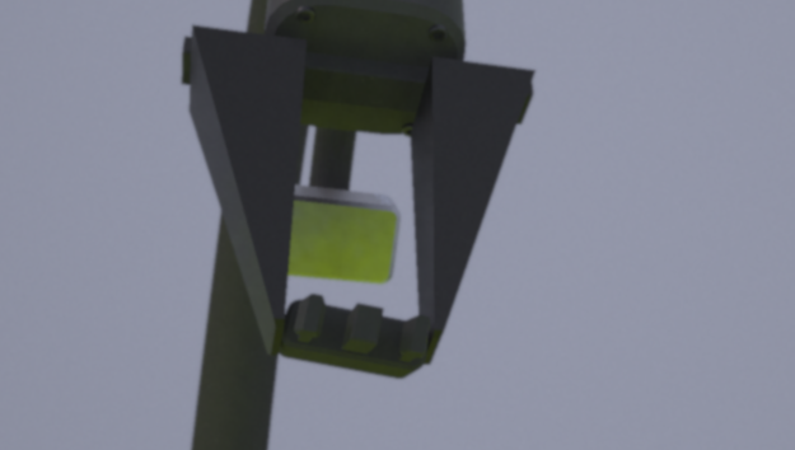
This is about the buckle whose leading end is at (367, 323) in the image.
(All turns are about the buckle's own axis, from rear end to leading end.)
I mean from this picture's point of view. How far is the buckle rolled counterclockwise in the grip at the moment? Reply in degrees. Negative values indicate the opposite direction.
-7
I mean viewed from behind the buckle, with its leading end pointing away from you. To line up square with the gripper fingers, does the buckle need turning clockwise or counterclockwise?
Clockwise
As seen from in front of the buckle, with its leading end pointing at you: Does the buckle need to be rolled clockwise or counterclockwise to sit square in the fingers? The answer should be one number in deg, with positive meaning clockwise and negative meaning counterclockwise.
-7
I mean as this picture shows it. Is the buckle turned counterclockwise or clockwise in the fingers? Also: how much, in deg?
Clockwise, 7 deg
